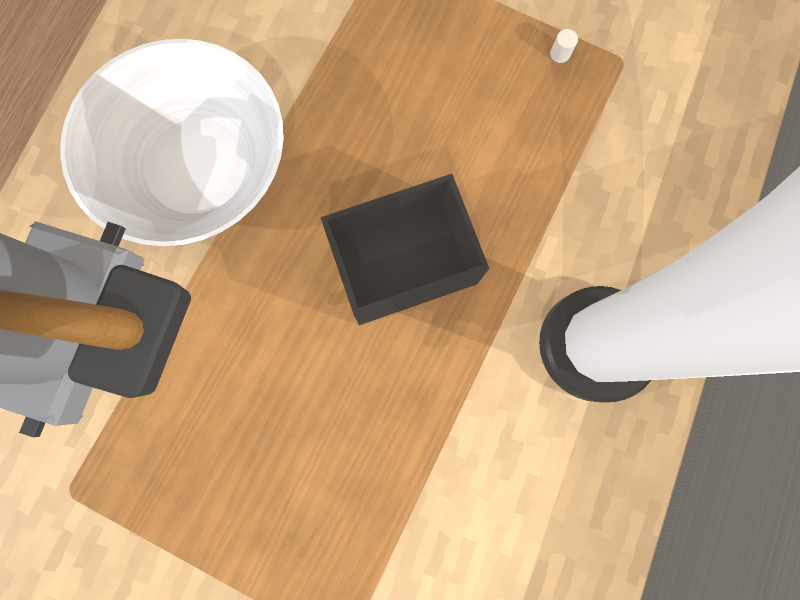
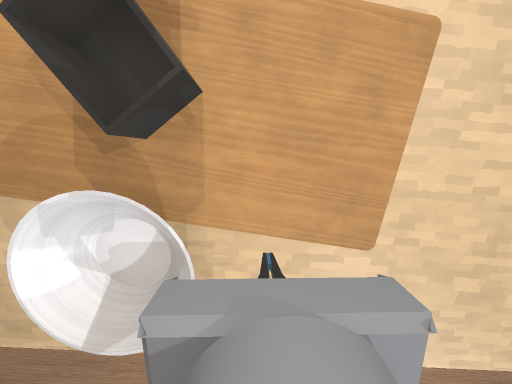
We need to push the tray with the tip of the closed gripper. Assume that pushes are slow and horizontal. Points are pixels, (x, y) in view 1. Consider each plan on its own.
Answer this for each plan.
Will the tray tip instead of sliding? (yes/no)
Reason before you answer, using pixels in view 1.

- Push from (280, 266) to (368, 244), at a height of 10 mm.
Center of mass: (403, 254)
The push is 10 mm up, and the edge of the base is 57 mm past the center of mass.
Tipping takes table friction over about 5.7, and most tables have less.
Answer: no

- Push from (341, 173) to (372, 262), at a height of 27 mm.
Center of mass: (403, 254)
The push is 27 mm up, and the edge of the base is 42 mm past the center of mass.
Tipping takes table friction over about 1.6, and most tables have less.
Answer: no

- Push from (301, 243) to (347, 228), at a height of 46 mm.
Center of mass: (403, 254)
The push is 46 mm up, and the edge of the base is 55 mm past the center of mass.
Tipping takes table friction over about 1.2, and most tables have less.
Answer: no

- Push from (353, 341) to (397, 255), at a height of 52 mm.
Center of mass: (403, 254)
The push is 52 mm up, and the edge of the base is 44 mm past the center of mass.
Tipping takes table friction over about 0.8, and most tables have less.
Answer: no

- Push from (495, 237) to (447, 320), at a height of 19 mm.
Center of mass: (403, 254)
The push is 19 mm up, and the edge of the base is 59 mm past the center of mass.
Tipping takes table friction over about 3.1, and most tables have less.
Answer: no
